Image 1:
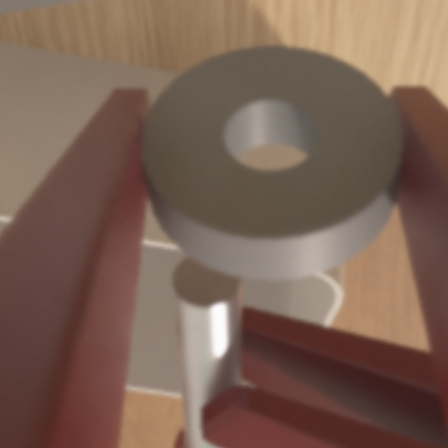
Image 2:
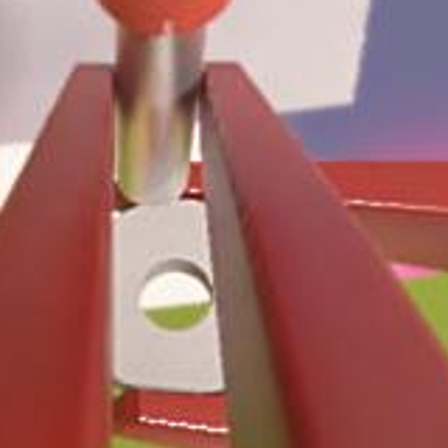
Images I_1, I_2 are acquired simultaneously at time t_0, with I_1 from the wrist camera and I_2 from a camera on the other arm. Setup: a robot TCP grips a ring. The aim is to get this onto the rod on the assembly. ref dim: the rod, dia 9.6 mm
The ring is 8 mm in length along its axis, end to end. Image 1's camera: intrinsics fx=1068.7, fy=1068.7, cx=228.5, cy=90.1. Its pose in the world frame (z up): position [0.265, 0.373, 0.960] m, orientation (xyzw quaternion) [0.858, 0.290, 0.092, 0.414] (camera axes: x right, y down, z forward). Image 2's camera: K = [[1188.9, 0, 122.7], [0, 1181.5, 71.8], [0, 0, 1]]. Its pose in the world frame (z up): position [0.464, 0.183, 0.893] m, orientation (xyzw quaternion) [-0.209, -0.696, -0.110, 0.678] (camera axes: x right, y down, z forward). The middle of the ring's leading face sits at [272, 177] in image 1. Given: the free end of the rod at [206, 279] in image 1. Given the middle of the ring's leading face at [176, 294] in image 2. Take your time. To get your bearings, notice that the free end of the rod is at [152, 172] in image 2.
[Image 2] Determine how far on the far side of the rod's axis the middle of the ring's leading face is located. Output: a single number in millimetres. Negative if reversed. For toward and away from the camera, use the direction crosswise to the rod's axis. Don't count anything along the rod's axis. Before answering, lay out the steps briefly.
Image 2: leading end at [176, 294], rod at [152, 172]
Image 1: leading end at [272, 177], rod at [206, 279]
Let g be the gap along the axis, d the offset away from image 2's camera, and s the offset to the right in image 2
s ≈ 4.7 mm
In image 2 it looks 17.4 mm out along the axis: 0.39 g - 0.92 d + 0.04 s = 17.4
In image 1 it looks 11.5 mm out along the axis: 0.59 g - 0.04 d - 0.8 s = 11.5
Solving: g = 25.3 mm, d = -8.0 mm
Final answer: -8.0
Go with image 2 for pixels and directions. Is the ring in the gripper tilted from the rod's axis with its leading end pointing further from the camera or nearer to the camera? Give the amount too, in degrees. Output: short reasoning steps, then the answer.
Leading end at [176, 294]
10 mm back along its center line: [175, 311]
If it were straight, that would be at [173, 314]
The difference has a component of 2.6 px further from the camera
At about 6.41 px/mm, that's 2.6 / 6.41 = 0.4 mm
Its tail end leans asin(0.4 / 10) = 2° that way, so its leading end points nearer to the camera
Final answer: 2° nearer
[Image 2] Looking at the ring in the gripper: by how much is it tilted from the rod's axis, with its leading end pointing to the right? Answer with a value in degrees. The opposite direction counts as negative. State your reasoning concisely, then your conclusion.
Leading end at [176, 294]
10 mm back along its center line: [175, 311]
If it were straight, that would be at [173, 314]
The difference has a component of 1.4 px to the right
At about 6.6 px/mm, that's 1.4 / 6.6 = 0.2 mm
Its tail end leans asin(0.2 / 10) = 1° that way, so its leading end points to the left
Final answer: -1
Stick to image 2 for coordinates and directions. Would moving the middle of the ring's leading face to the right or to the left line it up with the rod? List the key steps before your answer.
Leading end at [176, 294], rod at [152, 172]
Gap along the axis ≈ 25.1 mm
Pushed straight on, it lands at [183, 234]
Its miss has a component of 37.1 px to the right
Scale that way ≈ 7.87 px/mm
Offset = 37.1 / 7.87 = 4.7 mm
Final answer: Left
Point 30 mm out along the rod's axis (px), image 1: [199, 126]
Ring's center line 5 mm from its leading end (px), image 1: [271, 149]
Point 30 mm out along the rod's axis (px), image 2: [148, 249]
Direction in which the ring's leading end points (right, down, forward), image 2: [-0.03, -0.43, -0.90]
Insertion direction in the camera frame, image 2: [0.00, -0.47, -0.89]
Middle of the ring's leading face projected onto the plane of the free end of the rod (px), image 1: [269, 301]
